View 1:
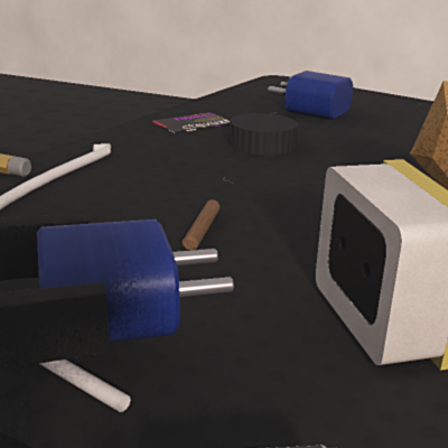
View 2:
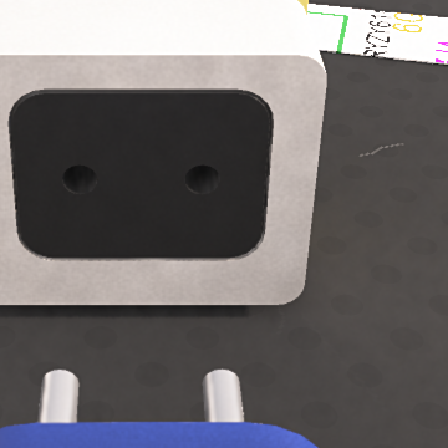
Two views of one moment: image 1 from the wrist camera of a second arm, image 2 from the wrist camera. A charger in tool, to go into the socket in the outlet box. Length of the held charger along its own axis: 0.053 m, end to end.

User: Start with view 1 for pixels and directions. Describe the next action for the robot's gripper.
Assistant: It's lined up and straight, so slide it straight in.
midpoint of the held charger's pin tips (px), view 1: (224, 269)
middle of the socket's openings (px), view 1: (354, 257)
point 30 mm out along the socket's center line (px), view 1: (265, 265)
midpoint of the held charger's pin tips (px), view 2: (140, 380)
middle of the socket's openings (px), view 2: (141, 179)
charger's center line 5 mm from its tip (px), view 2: (140, 411)
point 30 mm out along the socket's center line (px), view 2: (140, 307)
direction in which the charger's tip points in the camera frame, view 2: [0.00, -0.53, 0.85]
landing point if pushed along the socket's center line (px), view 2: (140, 180)
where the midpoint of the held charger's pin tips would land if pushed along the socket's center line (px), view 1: (354, 257)
